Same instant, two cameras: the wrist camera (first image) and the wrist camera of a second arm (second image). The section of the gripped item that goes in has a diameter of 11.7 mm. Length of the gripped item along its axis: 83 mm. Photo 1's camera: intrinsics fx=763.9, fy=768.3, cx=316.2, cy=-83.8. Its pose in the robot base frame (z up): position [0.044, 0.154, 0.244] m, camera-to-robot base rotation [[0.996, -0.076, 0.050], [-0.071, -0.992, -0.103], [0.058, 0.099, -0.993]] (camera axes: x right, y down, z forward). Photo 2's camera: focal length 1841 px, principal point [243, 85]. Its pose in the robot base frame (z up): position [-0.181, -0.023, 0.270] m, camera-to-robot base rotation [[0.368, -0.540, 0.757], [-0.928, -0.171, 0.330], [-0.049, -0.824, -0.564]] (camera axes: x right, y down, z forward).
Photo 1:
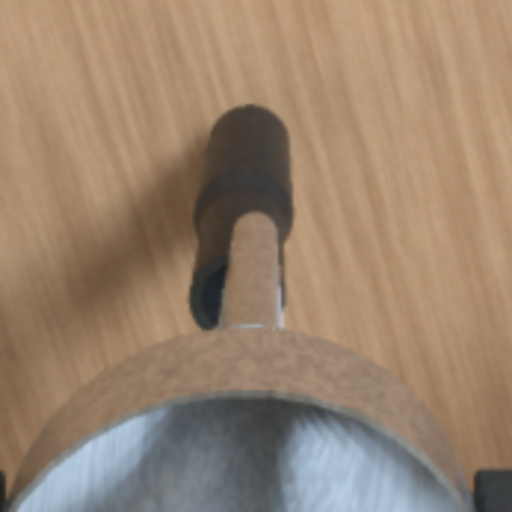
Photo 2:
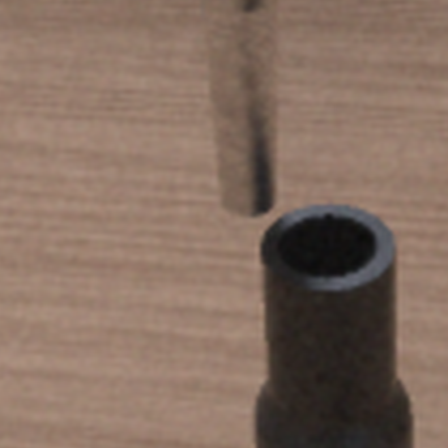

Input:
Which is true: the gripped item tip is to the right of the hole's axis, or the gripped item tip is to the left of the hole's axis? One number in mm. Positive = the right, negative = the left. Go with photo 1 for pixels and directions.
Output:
2.9
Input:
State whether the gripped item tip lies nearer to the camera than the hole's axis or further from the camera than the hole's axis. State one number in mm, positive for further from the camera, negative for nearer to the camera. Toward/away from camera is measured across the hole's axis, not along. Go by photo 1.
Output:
-15.8
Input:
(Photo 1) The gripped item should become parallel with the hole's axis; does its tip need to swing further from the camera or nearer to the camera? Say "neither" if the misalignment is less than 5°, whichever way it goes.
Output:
neither
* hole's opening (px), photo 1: [237, 298]
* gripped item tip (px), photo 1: [254, 233]
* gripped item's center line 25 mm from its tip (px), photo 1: [251, 304]
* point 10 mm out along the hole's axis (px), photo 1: [235, 327]
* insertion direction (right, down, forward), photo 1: [-0.06, -0.10, 0.99]
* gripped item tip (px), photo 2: [249, 199]
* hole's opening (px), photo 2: [327, 245]
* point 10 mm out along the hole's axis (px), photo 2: [326, 195]
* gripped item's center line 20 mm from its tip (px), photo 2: [243, 98]
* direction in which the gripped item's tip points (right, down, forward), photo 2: [0.04, 0.82, 0.57]
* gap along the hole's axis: 1.7 mm
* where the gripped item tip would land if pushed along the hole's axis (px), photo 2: [249, 207]
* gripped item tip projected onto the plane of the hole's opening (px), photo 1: [255, 229]
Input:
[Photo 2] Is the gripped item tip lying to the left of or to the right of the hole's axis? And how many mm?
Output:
12.2 mm left
